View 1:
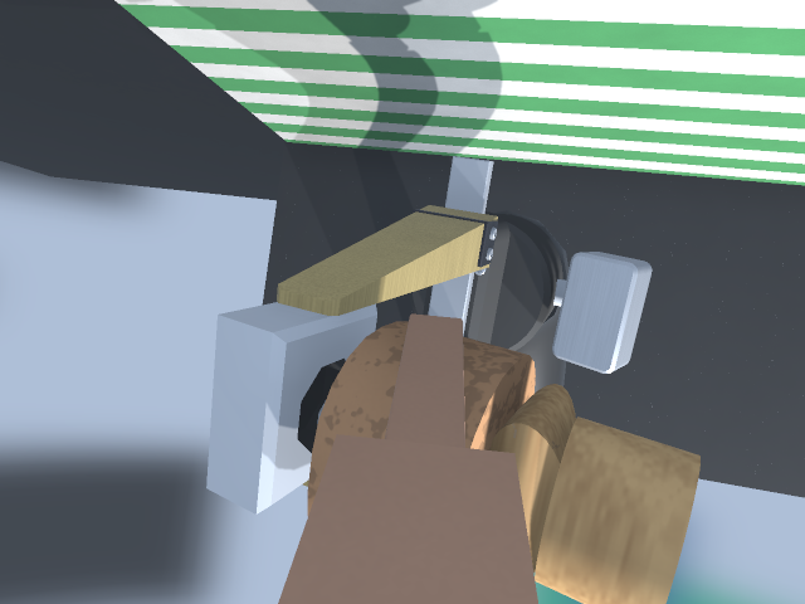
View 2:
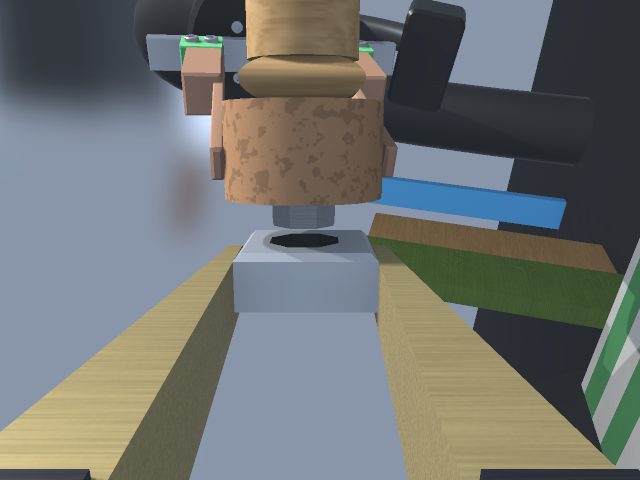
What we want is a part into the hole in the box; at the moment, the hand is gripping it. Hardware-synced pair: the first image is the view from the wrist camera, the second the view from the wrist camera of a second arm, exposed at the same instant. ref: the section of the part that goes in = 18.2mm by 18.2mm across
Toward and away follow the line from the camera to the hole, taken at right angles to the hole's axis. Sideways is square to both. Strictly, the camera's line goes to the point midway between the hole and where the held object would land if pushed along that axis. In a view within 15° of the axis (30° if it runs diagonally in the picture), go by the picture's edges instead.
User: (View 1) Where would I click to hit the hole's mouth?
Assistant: (328, 405)
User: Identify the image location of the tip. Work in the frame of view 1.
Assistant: (341, 415)
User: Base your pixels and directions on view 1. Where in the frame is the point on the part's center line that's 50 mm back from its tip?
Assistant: (574, 506)
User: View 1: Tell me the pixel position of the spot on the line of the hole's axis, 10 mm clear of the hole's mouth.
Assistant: (366, 420)
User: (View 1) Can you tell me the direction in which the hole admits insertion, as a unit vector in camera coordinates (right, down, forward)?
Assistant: [-0.87, -0.23, 0.43]
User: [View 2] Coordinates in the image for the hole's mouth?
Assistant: (304, 240)
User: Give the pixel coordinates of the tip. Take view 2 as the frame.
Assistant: (304, 223)
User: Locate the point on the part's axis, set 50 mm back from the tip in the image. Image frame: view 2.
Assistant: (303, 48)
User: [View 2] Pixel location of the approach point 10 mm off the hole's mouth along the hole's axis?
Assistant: (304, 207)
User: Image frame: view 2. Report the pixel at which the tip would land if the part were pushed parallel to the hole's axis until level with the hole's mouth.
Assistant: (304, 238)
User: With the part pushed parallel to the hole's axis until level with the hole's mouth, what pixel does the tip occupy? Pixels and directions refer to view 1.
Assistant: (323, 408)
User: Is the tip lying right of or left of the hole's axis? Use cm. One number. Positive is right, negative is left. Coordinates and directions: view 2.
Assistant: 0.0
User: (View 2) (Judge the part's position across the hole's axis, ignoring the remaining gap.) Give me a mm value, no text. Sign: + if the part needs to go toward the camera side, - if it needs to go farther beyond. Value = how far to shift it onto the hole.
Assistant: 2
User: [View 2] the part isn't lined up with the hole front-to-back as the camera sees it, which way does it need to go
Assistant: forward, toward the camera
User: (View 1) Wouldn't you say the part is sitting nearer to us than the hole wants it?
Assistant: Yes
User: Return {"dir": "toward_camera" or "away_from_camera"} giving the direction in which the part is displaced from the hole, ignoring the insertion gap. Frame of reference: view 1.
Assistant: {"dir": "toward_camera"}
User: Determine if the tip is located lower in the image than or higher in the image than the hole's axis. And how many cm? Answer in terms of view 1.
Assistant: Lower, 0.1 cm
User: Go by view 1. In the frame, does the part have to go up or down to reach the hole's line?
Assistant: It has to go up in the frame.
